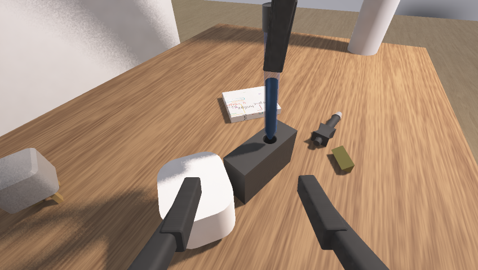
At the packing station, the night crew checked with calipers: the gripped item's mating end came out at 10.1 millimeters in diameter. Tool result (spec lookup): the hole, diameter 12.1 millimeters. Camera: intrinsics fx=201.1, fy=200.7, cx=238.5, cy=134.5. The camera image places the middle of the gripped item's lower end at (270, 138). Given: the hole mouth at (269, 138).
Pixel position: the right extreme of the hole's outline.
(276, 139)

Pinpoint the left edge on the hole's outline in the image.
(262, 137)

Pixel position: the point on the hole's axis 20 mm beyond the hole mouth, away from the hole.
(271, 121)

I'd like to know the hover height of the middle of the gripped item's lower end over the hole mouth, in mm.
5.8

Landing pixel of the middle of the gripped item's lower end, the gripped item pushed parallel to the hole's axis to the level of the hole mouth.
(269, 143)

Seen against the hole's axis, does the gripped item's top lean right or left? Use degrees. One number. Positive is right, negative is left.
-3.6

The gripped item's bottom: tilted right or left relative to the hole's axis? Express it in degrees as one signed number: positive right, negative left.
3.6

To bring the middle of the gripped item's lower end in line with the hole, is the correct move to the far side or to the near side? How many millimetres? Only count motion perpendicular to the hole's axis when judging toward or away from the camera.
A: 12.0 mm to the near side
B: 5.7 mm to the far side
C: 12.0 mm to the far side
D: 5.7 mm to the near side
B

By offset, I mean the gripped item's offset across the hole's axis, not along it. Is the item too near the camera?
Yes

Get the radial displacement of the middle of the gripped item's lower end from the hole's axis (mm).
5.8
